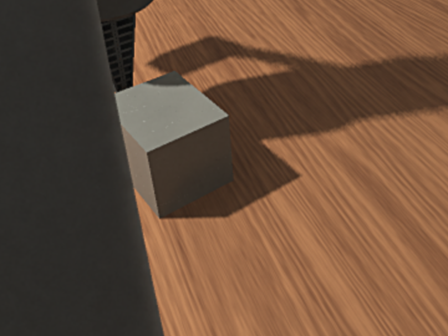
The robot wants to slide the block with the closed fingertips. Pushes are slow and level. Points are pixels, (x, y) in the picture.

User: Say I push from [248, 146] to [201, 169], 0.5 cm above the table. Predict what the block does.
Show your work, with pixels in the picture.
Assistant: In the picture, it goes mostly left.
The center of mass is at [167, 140]. Projected to the push's height, it's at [171, 166].
The push's line passes below the center of mass.
Pushing left, below the center of mass, turns it clockwise.
Answer: It slides, and turns clockwise by about 15° (seen from above).
